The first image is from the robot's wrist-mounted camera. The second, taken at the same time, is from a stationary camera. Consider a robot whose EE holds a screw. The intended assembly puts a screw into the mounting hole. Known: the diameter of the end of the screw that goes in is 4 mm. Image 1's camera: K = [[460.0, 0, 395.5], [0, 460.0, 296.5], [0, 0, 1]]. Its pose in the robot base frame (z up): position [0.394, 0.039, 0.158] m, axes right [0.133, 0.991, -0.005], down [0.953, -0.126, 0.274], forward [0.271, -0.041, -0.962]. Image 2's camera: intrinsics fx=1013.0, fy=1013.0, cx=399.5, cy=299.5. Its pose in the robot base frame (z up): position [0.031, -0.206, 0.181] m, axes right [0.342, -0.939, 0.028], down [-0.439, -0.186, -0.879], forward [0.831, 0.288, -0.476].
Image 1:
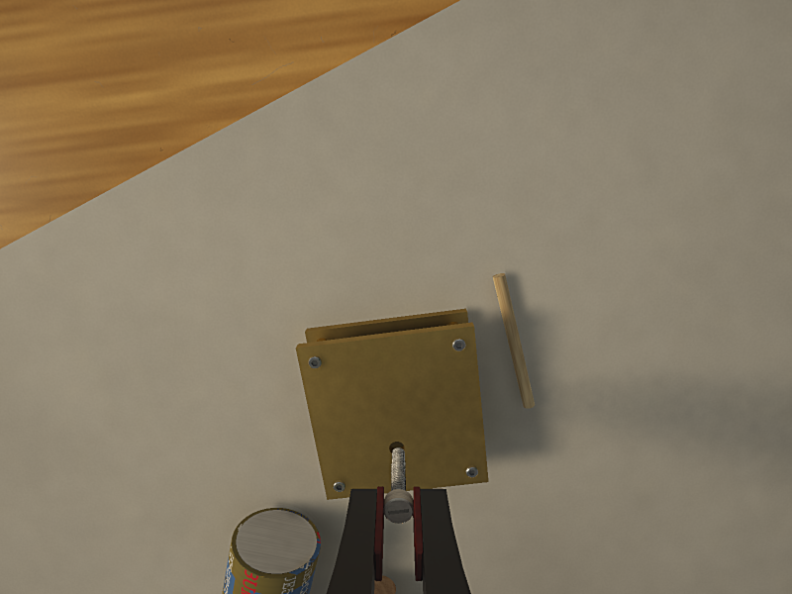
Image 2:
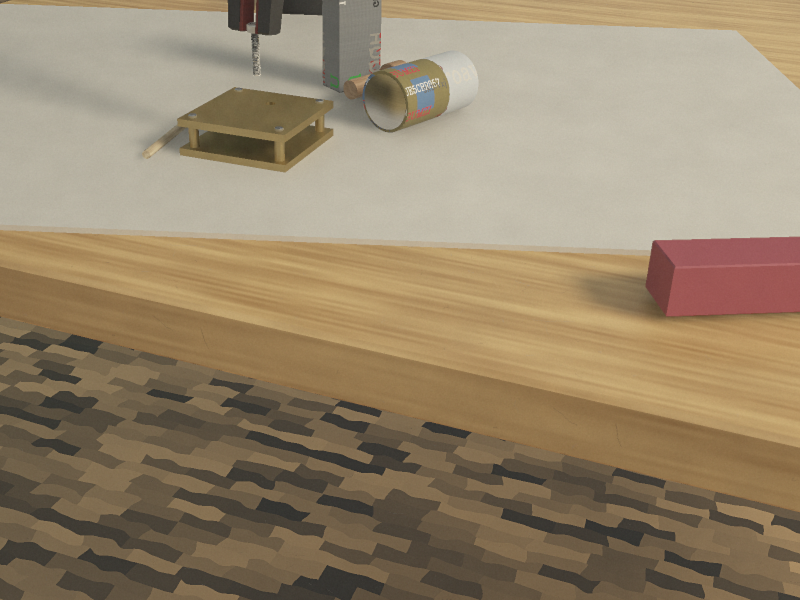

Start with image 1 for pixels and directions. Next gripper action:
Shift the screw 0.5 mm left and 10.1 mm away from the camera. Then slide it straight in.
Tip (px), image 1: (398, 453)
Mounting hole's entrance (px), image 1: (396, 448)
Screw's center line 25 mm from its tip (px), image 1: (398, 510)
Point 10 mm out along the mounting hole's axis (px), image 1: (396, 466)
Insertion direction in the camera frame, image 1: [0.01, -0.27, 0.96]
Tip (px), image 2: (257, 74)
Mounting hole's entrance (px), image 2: (270, 103)
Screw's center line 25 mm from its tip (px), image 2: (254, 24)
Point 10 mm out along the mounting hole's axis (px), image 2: (269, 84)
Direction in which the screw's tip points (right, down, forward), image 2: [-0.02, 0.87, 0.49]
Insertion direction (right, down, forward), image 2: [-0.03, 0.88, 0.48]
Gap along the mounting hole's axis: 17.4 mm
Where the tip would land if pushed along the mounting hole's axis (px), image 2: (258, 108)
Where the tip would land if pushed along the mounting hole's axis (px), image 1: (398, 422)
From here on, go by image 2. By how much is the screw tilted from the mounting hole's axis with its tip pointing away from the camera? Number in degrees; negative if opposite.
1
